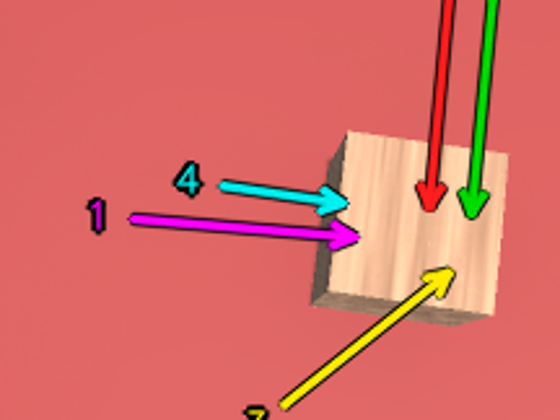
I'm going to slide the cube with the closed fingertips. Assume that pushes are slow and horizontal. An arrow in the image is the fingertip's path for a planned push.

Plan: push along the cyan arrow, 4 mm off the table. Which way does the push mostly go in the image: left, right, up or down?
right

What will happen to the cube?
It slides, and turns clockwise by about 15° (seen from above).
